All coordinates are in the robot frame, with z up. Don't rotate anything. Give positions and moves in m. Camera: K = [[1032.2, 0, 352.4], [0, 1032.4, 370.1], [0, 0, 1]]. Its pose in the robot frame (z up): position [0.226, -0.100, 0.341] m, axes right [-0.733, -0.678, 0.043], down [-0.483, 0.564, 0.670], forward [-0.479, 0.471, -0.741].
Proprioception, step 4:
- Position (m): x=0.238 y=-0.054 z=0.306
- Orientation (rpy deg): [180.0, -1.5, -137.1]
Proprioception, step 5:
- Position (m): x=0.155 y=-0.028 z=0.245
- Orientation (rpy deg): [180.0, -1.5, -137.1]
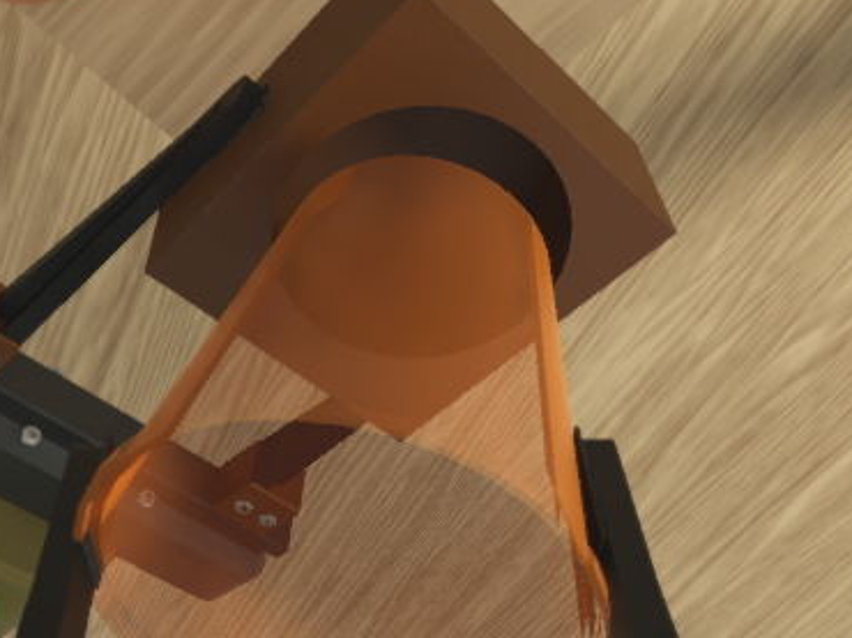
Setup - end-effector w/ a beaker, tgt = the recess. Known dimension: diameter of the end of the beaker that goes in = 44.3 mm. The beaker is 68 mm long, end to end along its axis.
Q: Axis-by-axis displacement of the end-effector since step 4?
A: x=-0.083 y=0.026 z=-0.061
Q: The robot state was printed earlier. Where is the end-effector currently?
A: x=0.155 y=-0.028 z=0.245
